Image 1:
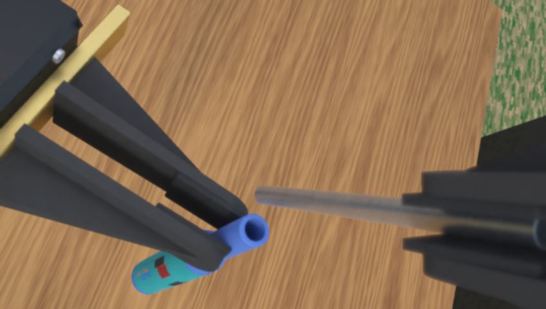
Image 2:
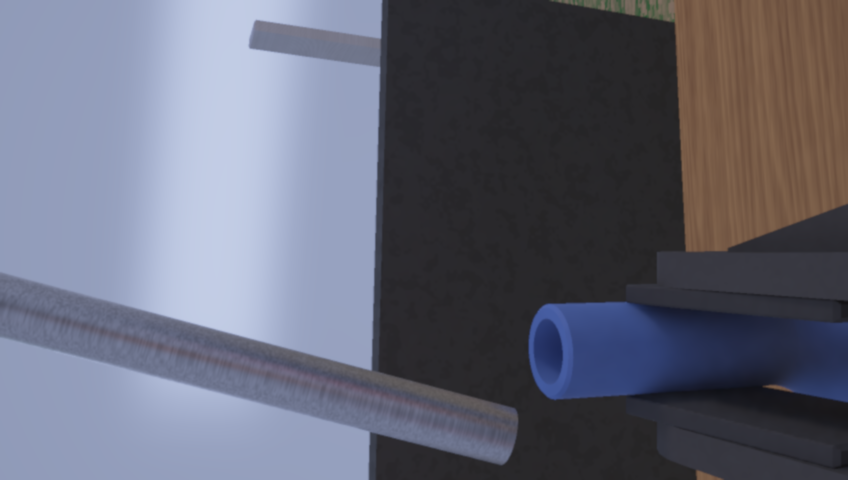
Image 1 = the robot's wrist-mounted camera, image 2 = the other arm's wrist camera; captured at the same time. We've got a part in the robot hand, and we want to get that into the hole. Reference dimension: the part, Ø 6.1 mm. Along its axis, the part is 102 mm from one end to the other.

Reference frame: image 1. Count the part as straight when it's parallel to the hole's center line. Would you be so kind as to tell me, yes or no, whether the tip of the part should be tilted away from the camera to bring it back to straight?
No

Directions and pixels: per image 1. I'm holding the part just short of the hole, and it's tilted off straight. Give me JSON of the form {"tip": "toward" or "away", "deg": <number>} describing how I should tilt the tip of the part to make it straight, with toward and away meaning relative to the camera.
{"tip": "toward", "deg": 9.7}

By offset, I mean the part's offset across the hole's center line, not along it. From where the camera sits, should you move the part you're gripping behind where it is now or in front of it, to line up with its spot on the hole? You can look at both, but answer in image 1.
In front

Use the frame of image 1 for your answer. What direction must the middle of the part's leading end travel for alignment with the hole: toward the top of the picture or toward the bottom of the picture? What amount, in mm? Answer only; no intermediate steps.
Down, 9 mm

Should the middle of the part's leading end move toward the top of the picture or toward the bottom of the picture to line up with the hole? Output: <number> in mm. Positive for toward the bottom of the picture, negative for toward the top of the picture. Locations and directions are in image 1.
+9

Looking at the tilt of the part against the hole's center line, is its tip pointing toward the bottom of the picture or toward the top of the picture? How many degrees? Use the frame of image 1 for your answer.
Up, 15.4°

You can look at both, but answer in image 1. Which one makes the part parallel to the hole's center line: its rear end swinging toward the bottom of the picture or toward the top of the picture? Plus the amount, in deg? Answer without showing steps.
Up, 15.4°
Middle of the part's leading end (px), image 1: [263, 194]
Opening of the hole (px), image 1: [255, 229]
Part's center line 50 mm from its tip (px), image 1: [355, 206]
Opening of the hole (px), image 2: [547, 351]
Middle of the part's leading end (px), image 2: [506, 436]
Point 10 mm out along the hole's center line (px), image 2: [467, 355]
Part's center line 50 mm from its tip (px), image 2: [32, 313]
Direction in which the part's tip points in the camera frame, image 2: [0.95, 0.28, 0.16]
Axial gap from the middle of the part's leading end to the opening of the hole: 8 mm
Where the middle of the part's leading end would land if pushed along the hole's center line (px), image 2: [570, 431]
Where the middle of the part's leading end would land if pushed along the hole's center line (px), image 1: [252, 200]

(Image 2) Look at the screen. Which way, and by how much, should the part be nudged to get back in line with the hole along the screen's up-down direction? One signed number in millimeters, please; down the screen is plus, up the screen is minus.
-9 mm
